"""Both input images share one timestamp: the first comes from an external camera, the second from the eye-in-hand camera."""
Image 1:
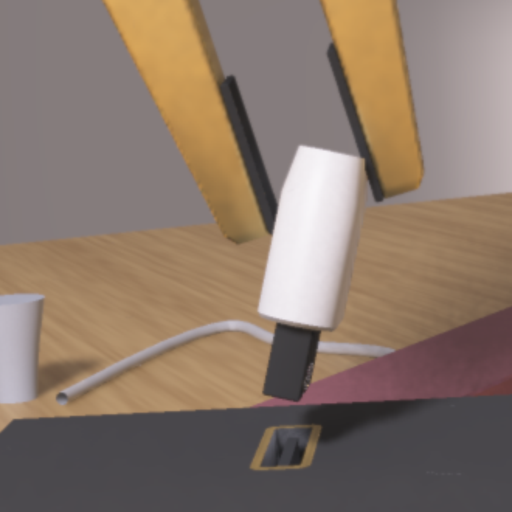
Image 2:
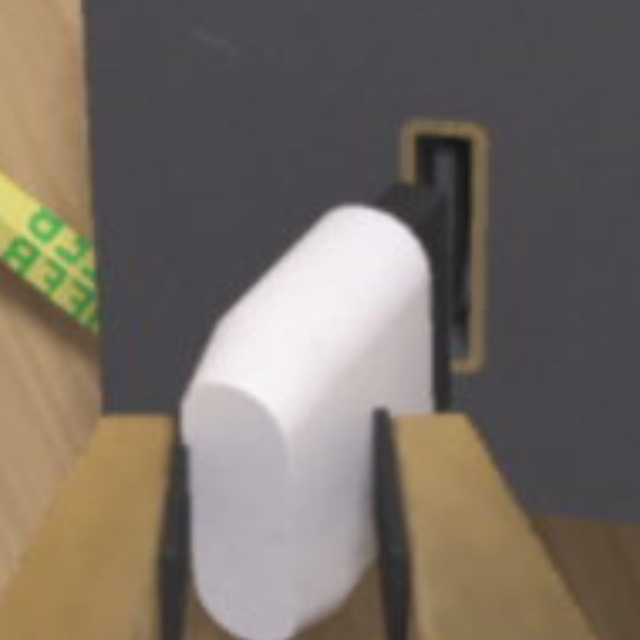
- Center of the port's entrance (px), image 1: x=287, y=446
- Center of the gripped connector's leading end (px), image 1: x=287, y=389
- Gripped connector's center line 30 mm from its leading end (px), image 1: x=332, y=165
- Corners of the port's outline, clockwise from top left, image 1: x=274, y=428, x=313, y=426, x=301, y=465, x=259, y=467
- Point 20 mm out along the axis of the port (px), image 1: x=276, y=295
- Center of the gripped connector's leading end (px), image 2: x=424, y=294
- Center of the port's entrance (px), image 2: x=442, y=248
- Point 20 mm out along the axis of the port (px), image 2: x=402, y=357
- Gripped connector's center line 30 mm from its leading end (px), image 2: x=250, y=503
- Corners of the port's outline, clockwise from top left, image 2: x=414, y=131, x=474, y=136, x=469, y=361, x=412, y=355
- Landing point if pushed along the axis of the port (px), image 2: x=438, y=257
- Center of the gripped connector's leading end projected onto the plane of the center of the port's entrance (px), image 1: x=290, y=444
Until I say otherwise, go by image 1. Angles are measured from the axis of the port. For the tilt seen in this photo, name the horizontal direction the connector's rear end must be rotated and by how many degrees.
Left, 15°
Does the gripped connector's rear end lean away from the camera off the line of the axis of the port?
Yes
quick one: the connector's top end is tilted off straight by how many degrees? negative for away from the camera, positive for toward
-4°
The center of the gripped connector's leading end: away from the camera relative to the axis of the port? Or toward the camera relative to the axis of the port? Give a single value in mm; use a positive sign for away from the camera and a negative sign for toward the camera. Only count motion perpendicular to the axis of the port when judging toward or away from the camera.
+1
